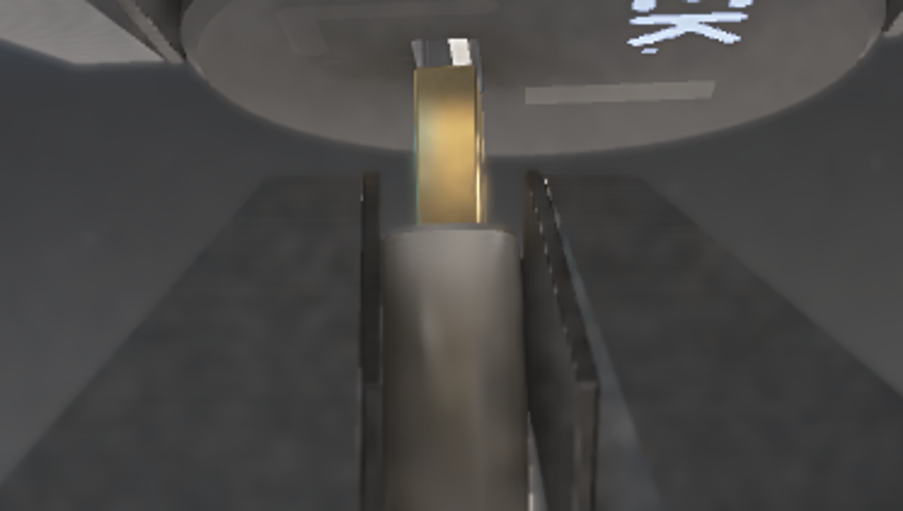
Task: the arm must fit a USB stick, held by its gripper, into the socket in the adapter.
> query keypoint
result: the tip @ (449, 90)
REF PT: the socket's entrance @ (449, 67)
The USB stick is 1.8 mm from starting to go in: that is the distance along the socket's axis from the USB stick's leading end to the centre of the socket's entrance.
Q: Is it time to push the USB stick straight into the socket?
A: Yes. It's lined up and straight, so push it straight in.
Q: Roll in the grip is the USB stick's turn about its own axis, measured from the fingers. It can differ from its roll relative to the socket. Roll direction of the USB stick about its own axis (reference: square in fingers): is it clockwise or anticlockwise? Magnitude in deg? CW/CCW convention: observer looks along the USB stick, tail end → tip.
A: anticlockwise, 6°
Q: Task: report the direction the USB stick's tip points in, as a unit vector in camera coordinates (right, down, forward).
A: [-0.02, -0.91, 0.42]
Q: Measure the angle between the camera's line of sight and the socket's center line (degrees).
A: 71°
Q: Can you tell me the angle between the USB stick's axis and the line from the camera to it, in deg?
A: 72°
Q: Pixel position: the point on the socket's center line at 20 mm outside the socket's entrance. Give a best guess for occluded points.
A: (454, 337)
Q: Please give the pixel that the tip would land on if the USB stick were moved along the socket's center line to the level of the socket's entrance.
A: (449, 67)
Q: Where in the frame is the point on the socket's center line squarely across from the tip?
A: (449, 90)
